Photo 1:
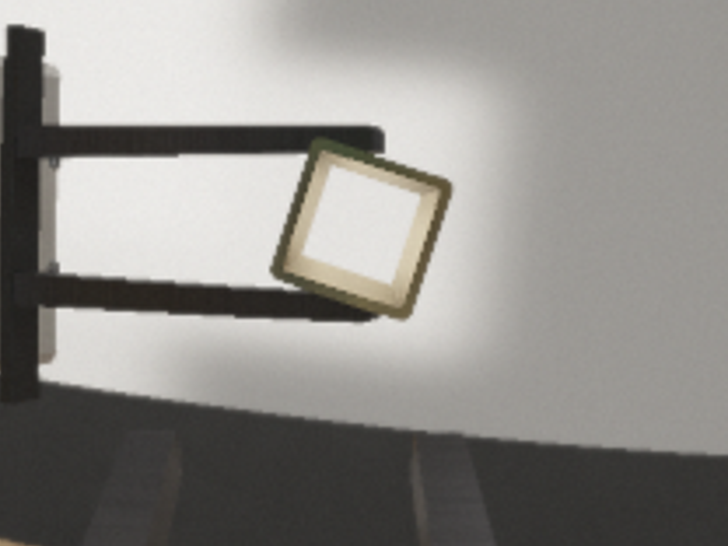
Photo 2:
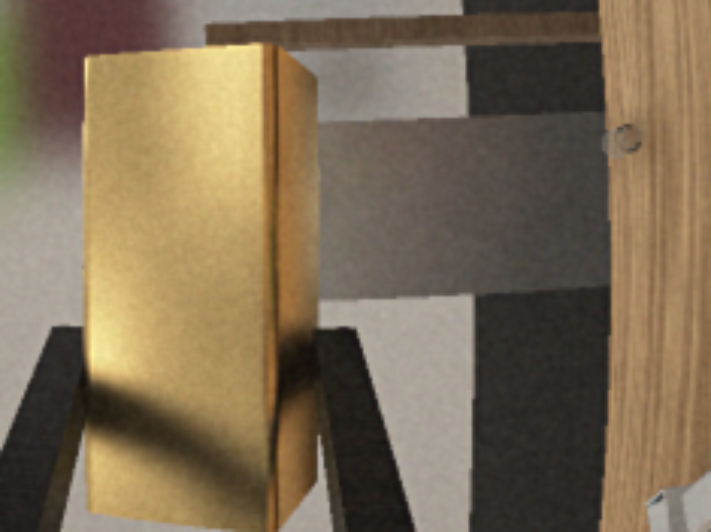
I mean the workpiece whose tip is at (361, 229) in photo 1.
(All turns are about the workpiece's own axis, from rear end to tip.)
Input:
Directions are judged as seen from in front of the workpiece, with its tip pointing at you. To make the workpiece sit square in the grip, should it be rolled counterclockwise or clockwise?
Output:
counterclockwise
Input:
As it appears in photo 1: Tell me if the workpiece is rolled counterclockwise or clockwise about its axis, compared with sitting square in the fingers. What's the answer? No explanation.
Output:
clockwise
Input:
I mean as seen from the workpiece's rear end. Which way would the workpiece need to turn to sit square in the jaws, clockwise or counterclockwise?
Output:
clockwise
